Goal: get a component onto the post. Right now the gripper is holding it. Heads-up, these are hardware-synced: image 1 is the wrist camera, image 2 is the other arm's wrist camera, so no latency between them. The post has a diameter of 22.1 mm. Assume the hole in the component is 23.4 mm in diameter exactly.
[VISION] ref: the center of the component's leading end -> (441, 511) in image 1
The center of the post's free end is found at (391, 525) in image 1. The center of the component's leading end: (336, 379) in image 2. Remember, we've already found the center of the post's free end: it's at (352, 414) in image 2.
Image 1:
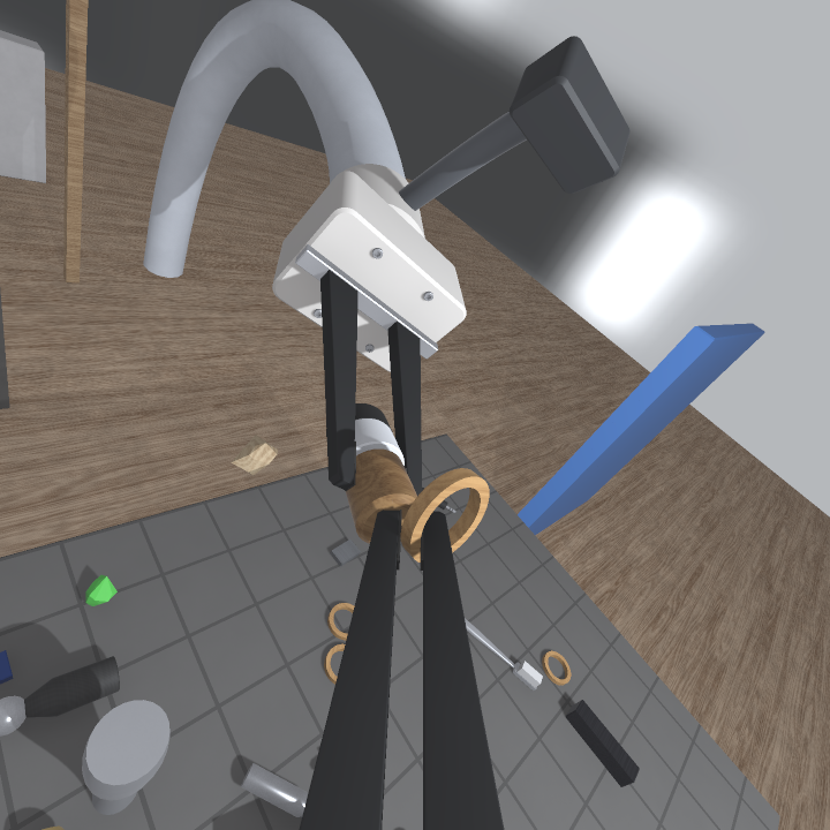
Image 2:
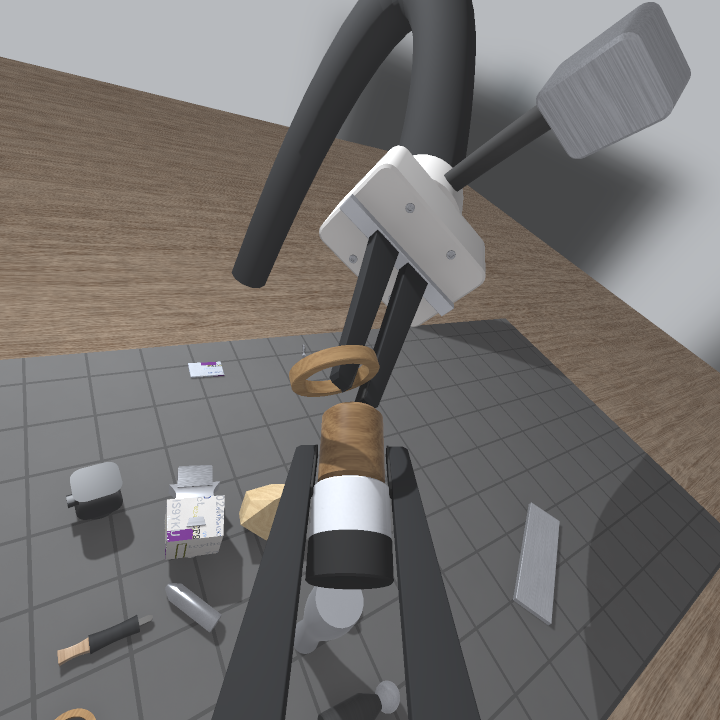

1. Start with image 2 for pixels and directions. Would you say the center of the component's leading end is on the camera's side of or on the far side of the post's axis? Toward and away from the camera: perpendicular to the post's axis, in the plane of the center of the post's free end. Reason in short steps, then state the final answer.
Image 2: leading end at (336, 379), post at (352, 414)
Image 1: leading end at (441, 511), post at (391, 525)
Let g be the gap along the axis, d the offset away from image 2's camera, and s the offset to the right in image 2
s ≈ -6.2 mm
In image 2 it looks 11.8 mm out along the axis: 0.87 g - 0.49 d - 0.01 s = 11.8
In image 1 it looks 1.6 mm out along the axis: 0.75 g + 0.4 d - 0.53 s = 1.6
Solving: g = 5.4 mm, d = -14.4 mm
Answer: Camera's side
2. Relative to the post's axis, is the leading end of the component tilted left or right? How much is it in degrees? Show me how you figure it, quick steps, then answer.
Leading end at (336, 379)
10 mm back along its center line: (329, 353)
If it were straight, that would be at (337, 356)
The difference has a component of 7.8 px left
At about 2.82 px/mm, that's 7.8 / 2.82 = 2.8 mm
Its tail end leans asin(2.8 / 10) = 16° that way, so its leading end points right
Answer: 16° right
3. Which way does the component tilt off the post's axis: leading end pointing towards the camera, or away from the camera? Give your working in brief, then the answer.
Leading end at (336, 379)
10 mm back along its center line: (329, 353)
If it were straight, that would be at (337, 356)
The difference has a component of 3.6 px towards the camera
At about 1.71 px/mm, that's 3.6 / 1.71 = 2.1 mm
Its tail end leans asin(2.1 / 10) = 12° that way, so its leading end points away from the camera
Answer: Away
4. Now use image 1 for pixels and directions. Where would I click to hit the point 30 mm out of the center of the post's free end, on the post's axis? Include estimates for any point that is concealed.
(422, 607)
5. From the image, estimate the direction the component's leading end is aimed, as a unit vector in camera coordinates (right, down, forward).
[-0.61, -0.45, 0.65]
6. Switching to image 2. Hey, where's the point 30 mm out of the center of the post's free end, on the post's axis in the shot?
(353, 349)
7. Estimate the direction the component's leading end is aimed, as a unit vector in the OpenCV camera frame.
[0.26, 0.88, -0.39]
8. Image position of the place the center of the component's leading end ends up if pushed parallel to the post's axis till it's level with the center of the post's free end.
(335, 392)
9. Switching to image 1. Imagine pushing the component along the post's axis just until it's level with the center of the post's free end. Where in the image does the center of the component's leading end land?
(435, 499)
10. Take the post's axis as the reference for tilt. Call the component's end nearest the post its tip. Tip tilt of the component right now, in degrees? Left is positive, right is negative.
+19°
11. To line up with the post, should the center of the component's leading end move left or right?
Left
